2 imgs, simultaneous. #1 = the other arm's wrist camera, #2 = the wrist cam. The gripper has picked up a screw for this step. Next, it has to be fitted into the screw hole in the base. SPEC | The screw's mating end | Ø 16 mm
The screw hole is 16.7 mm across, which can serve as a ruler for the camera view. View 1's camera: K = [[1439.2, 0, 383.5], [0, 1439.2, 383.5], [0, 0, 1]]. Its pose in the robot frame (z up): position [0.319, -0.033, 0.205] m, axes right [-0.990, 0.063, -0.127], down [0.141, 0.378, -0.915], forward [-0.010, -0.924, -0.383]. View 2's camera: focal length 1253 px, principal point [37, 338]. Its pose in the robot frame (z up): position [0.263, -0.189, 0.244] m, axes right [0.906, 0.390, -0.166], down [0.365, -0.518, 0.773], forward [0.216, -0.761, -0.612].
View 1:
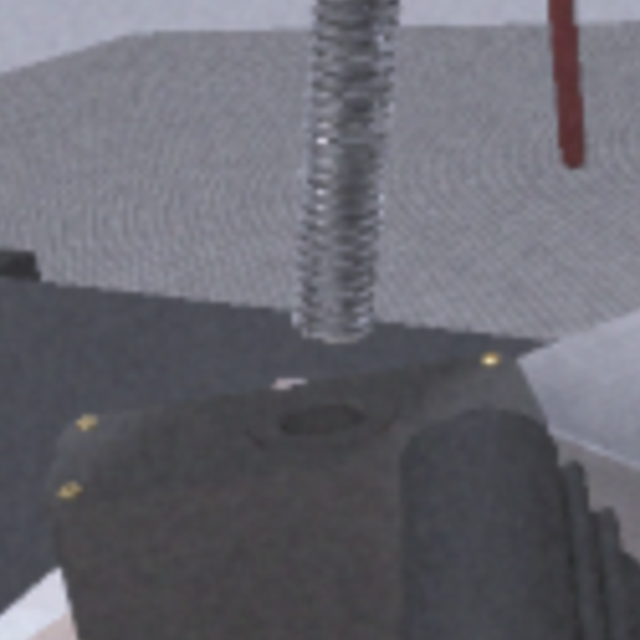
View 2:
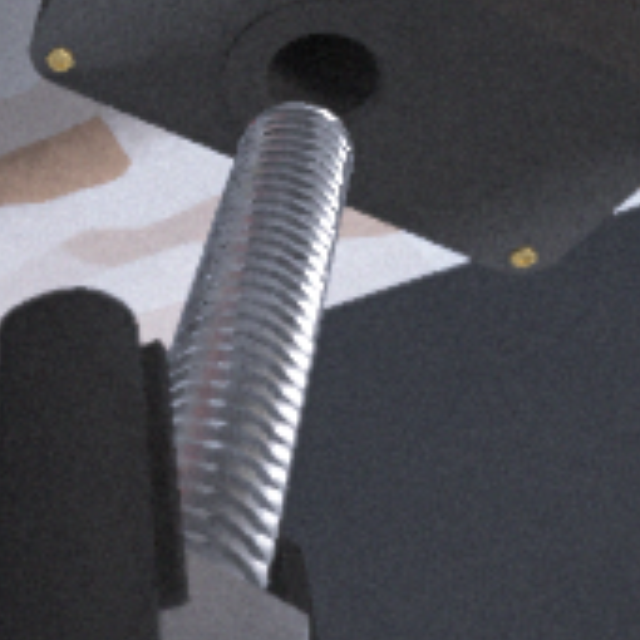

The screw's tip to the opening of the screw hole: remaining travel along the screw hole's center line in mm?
19 mm
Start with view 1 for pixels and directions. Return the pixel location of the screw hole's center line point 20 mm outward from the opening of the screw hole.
[307, 322]
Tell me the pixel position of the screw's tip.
[331, 325]
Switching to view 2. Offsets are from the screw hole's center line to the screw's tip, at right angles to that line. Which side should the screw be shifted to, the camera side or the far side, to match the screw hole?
The far side, 4 mm.
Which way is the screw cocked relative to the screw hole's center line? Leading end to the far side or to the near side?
Far side
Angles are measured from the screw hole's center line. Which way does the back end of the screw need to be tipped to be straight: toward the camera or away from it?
The back end needs to be tipped away from the camera.
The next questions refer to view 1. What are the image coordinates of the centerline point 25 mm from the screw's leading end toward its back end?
[341, 206]
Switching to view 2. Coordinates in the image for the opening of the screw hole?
[321, 82]
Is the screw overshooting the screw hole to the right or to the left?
left
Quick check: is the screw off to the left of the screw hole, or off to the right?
It's off to the left.
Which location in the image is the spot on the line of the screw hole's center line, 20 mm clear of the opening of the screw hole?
[317, 173]
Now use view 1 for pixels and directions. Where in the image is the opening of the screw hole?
[322, 415]
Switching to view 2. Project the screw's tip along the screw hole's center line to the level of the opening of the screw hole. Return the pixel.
[301, 61]
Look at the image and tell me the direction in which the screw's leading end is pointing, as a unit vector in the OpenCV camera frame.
[0.29, -0.60, 0.75]
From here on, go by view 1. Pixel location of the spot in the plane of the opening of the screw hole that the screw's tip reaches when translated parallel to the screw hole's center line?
[345, 416]
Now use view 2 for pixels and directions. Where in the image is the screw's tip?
[296, 149]
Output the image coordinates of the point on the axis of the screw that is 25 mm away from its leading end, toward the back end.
[270, 246]
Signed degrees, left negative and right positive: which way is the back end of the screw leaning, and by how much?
-5.7°
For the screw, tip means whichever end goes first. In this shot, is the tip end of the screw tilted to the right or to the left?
It's tilted to the right.
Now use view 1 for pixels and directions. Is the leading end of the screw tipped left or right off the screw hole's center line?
Left
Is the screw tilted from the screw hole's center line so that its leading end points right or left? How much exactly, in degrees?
11.4° left
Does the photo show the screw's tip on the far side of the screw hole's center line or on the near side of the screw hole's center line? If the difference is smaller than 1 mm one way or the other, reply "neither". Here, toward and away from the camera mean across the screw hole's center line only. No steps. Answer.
Near side
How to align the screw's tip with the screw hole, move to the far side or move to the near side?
Far side
